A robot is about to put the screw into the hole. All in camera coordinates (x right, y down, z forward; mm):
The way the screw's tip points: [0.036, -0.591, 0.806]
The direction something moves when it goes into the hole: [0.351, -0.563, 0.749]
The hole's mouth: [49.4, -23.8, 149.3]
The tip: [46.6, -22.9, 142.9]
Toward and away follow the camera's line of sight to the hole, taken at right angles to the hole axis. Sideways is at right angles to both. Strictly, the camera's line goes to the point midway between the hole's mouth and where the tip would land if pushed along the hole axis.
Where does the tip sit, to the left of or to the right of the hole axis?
Left
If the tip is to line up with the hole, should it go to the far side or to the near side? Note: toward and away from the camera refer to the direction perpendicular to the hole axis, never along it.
Far side
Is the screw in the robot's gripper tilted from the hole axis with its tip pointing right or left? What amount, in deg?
Left, 18°
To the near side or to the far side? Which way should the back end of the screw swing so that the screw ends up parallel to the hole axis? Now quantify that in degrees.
Far side, 1°
